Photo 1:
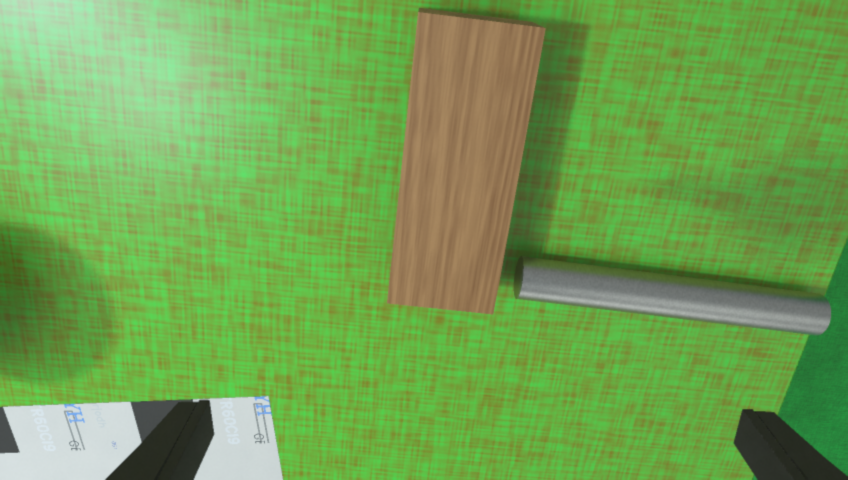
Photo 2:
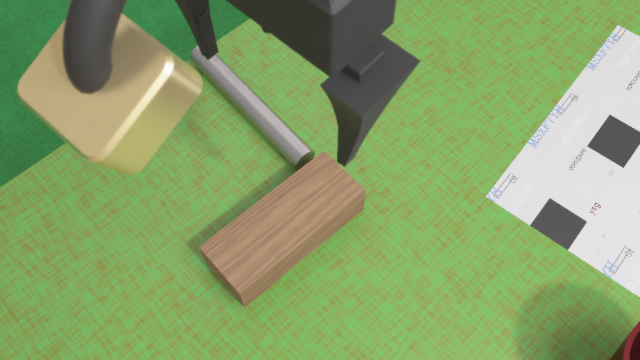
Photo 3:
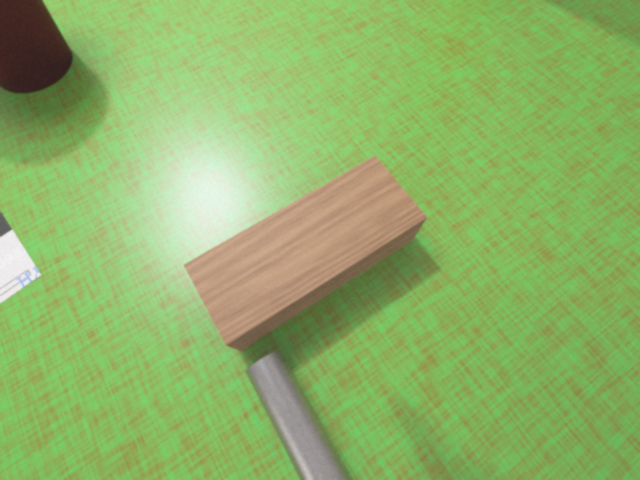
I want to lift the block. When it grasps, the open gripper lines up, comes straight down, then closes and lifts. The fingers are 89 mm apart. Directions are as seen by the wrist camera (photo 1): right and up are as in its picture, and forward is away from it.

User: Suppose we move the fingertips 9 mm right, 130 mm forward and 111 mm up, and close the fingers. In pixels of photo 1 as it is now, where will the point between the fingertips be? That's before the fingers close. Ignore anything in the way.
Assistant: (471, 24)

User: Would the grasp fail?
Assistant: No.
